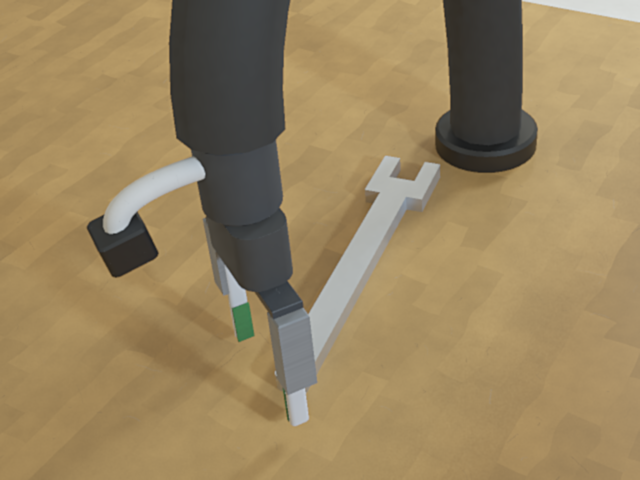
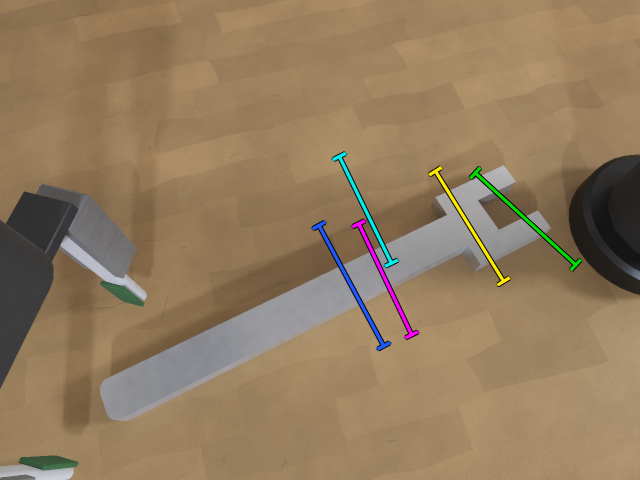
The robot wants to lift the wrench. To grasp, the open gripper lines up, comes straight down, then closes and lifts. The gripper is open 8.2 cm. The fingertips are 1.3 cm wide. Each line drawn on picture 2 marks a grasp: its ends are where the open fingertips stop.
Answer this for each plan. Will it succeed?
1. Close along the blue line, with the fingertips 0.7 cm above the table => Yes.
